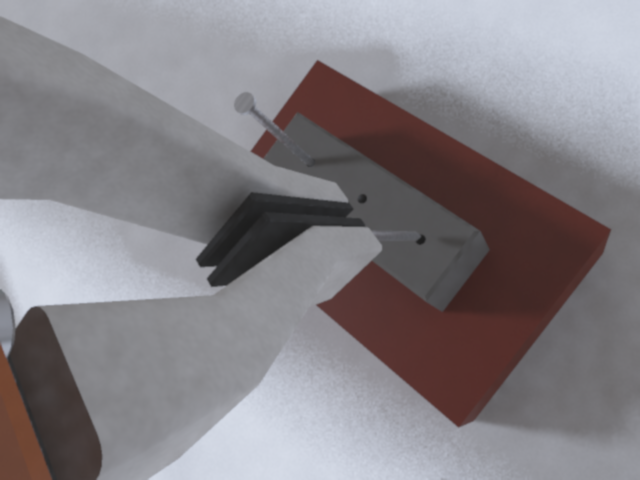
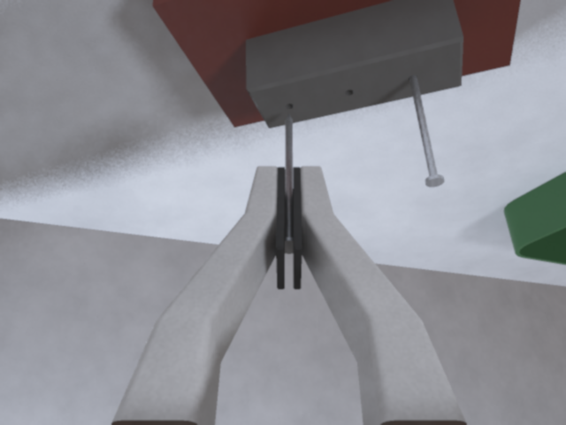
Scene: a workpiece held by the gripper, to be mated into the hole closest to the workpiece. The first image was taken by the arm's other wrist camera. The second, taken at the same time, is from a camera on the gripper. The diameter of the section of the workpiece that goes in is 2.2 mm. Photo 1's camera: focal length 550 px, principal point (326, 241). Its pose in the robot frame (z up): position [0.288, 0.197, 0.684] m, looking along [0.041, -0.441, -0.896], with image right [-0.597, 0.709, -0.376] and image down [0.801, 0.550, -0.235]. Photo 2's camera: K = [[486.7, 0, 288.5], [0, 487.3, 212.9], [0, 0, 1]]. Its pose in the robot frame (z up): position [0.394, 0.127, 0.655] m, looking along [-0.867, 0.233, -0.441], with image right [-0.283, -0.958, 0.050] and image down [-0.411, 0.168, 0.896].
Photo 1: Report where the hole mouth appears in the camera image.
(420, 239)

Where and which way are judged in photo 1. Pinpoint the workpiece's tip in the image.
(420, 236)

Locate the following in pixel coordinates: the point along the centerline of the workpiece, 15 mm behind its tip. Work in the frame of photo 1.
(389, 235)

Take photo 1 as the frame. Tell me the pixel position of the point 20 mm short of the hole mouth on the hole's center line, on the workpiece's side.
(398, 215)

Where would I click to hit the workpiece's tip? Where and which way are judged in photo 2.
(289, 114)

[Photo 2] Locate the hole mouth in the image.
(289, 106)

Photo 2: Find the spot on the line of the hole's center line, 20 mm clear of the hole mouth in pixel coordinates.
(293, 162)

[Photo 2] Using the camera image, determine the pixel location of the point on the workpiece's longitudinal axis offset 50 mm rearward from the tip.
(289, 240)

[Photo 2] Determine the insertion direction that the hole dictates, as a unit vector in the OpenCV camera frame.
[-0.05, -0.90, 0.44]

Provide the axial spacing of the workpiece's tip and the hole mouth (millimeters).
2.5 mm

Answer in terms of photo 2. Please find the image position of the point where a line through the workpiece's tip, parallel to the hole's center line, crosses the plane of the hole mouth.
(288, 107)

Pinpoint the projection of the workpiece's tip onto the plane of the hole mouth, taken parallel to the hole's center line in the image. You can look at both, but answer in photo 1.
(422, 239)

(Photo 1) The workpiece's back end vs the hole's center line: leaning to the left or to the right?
left

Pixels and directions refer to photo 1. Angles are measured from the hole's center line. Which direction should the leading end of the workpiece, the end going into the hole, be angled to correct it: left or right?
left

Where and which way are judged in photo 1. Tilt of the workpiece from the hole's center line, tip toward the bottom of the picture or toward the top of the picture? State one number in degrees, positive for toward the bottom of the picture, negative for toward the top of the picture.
-12

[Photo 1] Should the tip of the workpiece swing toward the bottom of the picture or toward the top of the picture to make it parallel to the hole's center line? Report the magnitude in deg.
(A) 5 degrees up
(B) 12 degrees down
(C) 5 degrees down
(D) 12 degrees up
B

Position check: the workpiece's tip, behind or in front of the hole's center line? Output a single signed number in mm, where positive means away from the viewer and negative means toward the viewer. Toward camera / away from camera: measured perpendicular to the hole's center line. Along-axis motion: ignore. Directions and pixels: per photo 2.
0.5
